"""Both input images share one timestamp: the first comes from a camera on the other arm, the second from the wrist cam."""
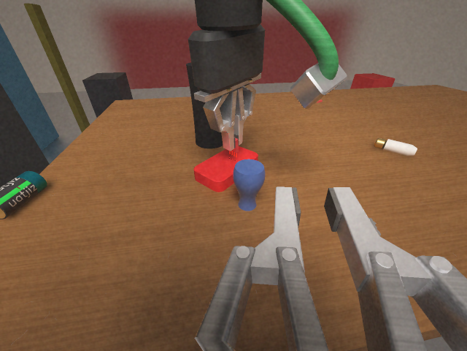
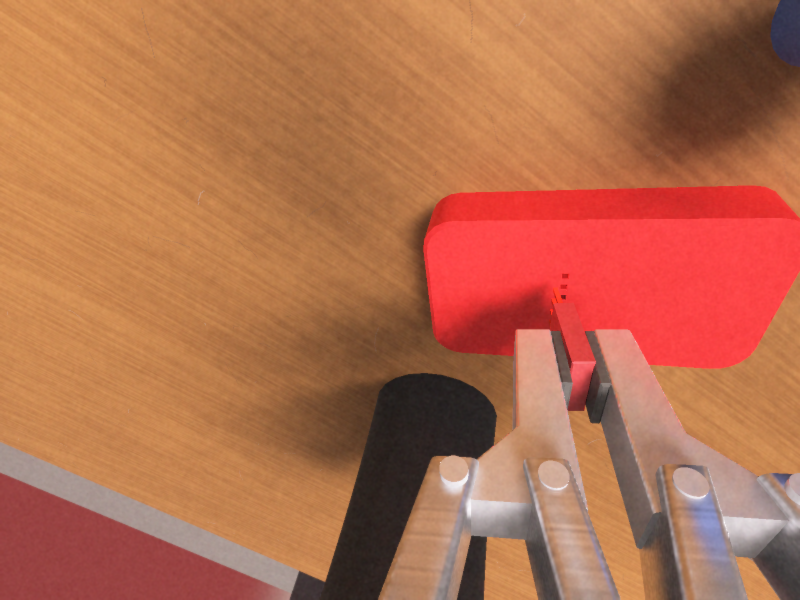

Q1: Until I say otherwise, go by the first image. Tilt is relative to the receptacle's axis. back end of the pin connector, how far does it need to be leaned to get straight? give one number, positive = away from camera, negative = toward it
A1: +8°
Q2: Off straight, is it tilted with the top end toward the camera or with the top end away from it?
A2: Top toward
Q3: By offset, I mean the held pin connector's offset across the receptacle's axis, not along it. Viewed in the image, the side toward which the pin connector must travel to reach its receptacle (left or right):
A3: Left
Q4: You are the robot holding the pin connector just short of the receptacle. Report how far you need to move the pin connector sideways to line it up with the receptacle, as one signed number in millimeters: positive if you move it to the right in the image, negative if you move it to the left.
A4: -1 mm
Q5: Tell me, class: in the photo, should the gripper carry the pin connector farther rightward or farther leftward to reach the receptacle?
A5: It should carry it farther leftward.
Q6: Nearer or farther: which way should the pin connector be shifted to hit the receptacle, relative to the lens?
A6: Nearer
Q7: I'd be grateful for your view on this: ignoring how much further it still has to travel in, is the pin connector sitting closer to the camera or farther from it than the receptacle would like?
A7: farther
